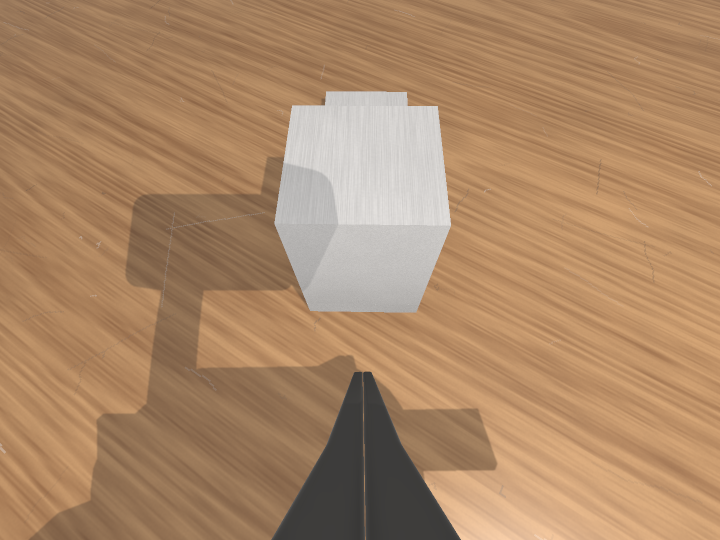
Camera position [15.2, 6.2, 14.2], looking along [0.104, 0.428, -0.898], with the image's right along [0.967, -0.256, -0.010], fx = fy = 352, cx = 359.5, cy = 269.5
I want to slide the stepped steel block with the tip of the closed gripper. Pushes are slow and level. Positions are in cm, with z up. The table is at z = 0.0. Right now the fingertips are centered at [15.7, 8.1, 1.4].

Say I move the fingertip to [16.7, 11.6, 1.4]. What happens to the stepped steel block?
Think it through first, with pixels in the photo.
The push goes from [362, 381] to [364, 283].
In the photo, it goes mostly up.
The center of mass is at [364, 205]. Projected to the push's height, it's at [364, 223].
The push's line passes through the center of mass.
Pushing up, through the center of mass, slides it with almost no turn.
Answer: It slides along with almost no turn.
